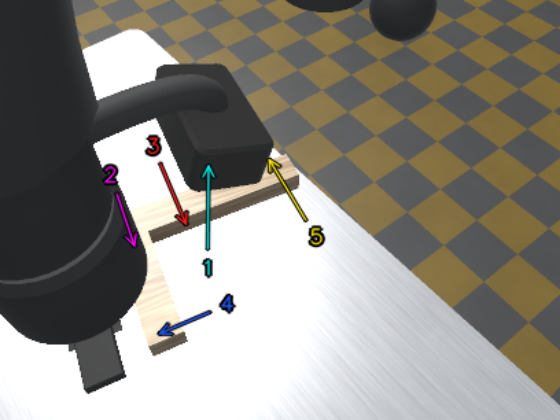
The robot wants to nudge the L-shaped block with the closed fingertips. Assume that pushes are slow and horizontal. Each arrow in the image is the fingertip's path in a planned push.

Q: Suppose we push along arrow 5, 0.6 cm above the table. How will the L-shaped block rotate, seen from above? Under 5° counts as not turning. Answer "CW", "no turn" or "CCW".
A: CCW
